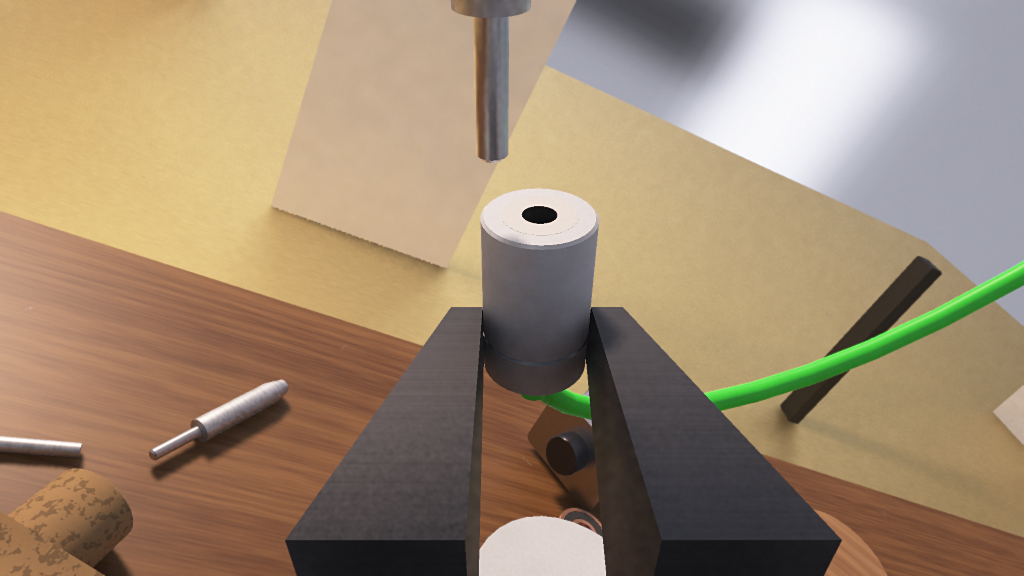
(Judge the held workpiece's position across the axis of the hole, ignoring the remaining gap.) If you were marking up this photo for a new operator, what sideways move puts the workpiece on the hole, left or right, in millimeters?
Right, 6.1 mm

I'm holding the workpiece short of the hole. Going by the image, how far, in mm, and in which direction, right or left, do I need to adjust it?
6.1 mm, right

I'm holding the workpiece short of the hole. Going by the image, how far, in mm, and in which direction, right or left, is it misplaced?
6.1 mm, left
